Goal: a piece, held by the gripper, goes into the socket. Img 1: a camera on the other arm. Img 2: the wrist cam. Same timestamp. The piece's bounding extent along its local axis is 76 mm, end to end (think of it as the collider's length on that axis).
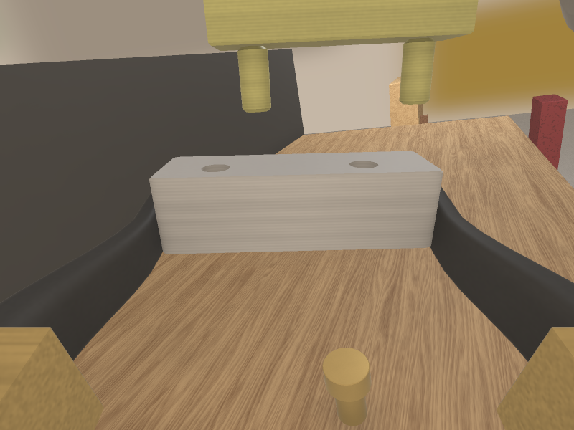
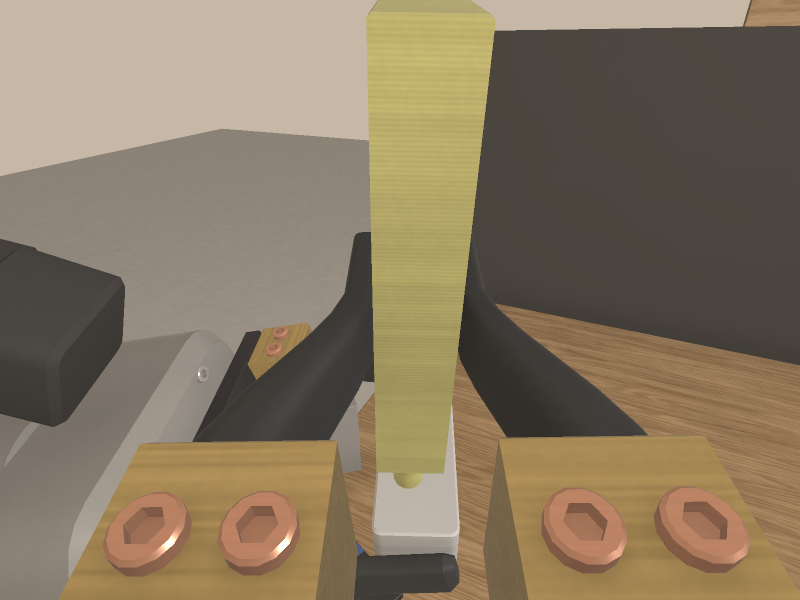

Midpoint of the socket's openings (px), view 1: (289, 166)
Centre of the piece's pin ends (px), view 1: (335, 107)
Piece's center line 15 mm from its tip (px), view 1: (336, 17)
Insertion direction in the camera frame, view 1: [0.02, 0.92, 0.40]
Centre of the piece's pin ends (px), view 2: (407, 415)
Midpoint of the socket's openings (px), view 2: (407, 415)
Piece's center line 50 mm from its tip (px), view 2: (416, 195)
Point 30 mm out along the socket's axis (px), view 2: (405, 320)
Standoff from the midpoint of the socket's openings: 11 mm
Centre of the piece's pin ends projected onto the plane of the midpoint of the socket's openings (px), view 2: (408, 447)
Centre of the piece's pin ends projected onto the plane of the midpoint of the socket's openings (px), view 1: (334, 164)
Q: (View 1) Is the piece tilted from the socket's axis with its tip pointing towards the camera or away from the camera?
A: Towards
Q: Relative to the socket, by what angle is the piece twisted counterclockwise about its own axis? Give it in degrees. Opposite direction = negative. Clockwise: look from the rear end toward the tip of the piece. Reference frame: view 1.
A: 2
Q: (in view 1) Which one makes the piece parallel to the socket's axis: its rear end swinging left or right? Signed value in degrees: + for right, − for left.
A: 1
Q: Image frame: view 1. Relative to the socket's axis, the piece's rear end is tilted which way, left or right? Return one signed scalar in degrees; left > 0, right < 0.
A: 1
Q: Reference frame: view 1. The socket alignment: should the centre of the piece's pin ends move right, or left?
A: Left
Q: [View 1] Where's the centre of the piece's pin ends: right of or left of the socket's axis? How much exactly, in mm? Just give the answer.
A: Right, 9 mm
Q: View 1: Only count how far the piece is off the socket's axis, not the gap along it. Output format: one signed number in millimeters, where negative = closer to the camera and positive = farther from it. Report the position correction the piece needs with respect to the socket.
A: -1
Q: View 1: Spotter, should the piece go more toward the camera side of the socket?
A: Yes
